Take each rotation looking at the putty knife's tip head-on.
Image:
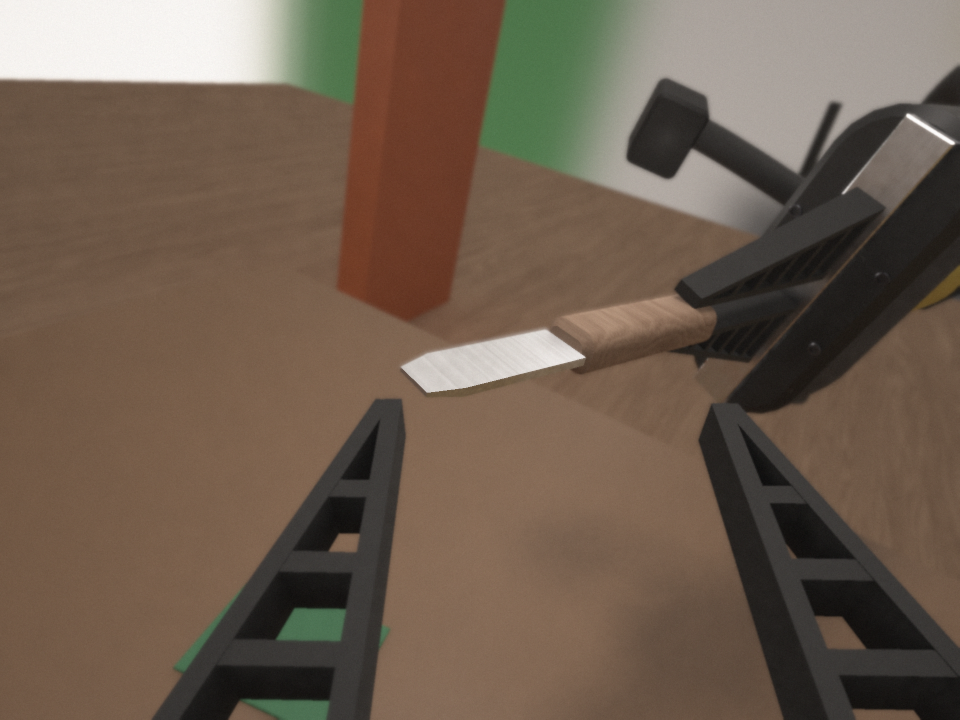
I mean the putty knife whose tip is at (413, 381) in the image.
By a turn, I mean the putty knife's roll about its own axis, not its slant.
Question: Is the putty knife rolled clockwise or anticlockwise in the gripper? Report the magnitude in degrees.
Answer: anticlockwise, 16°
